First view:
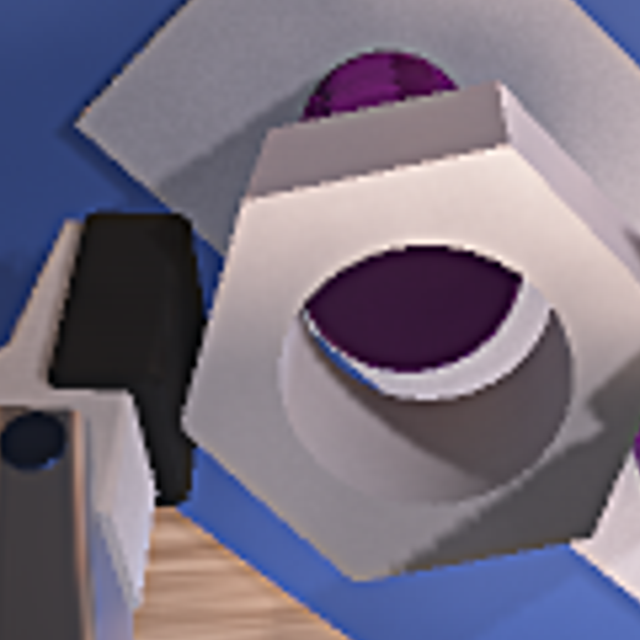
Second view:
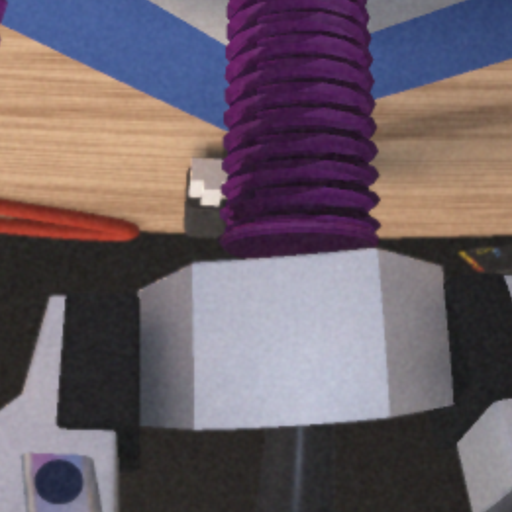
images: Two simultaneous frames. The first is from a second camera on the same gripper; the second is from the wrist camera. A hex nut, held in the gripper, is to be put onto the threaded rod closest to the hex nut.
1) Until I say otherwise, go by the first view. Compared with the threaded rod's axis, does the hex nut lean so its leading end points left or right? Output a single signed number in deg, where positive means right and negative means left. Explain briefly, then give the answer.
Leading end at (426, 286)
10 mm back along its center line: (426, 339)
If it were straight, that would be at (437, 338)
The difference has a component of 10.2 px left
At about 13.22 px/mm, that's 10.2 / 13.22 = 0.8 mm
Its tail end leans asin(0.8 / 10) = 5° that way, so its leading end points right
Answer: 5
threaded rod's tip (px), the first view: (411, 274)
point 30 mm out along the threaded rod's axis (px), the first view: (441, 449)
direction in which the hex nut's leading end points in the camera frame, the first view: [0.00, -0.28, 0.96]
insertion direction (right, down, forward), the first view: [-0.08, -0.27, 0.96]
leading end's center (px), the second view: (289, 280)
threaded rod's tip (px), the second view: (299, 249)
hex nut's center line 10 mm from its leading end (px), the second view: (293, 362)
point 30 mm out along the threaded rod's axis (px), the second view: (289, 497)
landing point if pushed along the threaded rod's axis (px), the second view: (290, 250)
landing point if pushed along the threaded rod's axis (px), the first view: (423, 269)
